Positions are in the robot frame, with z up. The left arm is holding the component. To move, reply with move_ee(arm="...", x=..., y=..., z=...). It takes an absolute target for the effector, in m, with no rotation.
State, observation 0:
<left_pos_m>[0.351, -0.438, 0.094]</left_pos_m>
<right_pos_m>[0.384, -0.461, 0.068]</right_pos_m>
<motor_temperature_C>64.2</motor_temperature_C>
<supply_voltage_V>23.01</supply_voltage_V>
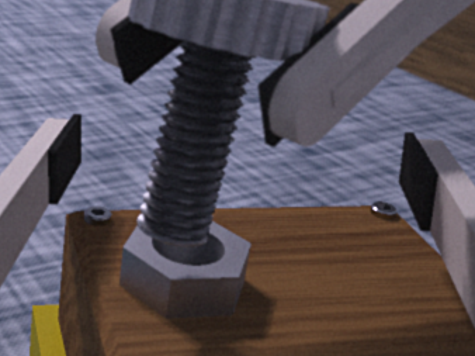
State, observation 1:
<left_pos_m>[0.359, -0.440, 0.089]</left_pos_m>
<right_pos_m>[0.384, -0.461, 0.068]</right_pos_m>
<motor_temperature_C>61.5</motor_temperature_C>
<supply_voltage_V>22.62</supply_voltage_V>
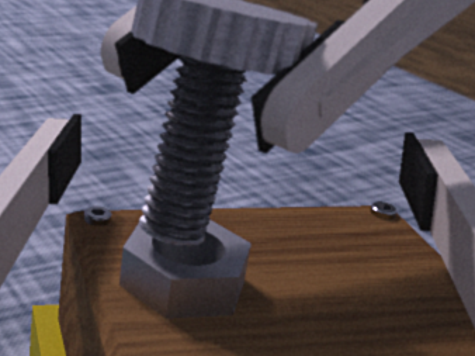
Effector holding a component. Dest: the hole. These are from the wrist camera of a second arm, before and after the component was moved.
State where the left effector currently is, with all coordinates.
[0.359, -0.440, 0.089]
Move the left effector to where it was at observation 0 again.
move_ee(arm="left", x=0.351, y=-0.438, z=0.094)
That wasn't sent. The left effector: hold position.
move_ee(arm="left", x=0.359, y=-0.440, z=0.089)
